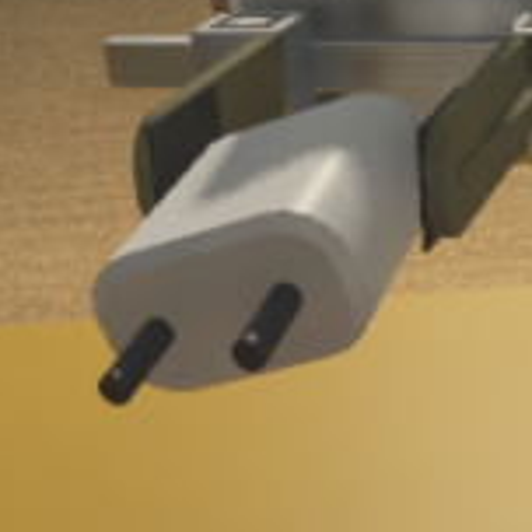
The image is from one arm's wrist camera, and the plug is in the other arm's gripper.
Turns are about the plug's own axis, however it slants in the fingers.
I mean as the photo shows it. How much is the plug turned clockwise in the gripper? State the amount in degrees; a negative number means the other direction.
-17.7
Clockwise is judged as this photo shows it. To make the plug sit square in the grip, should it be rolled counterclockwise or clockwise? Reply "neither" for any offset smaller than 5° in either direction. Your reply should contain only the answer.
clockwise
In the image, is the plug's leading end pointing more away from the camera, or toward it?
toward
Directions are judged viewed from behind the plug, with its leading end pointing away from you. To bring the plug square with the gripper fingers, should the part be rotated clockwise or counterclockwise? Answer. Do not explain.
counterclockwise
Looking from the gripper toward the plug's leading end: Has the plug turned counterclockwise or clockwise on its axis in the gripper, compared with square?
clockwise
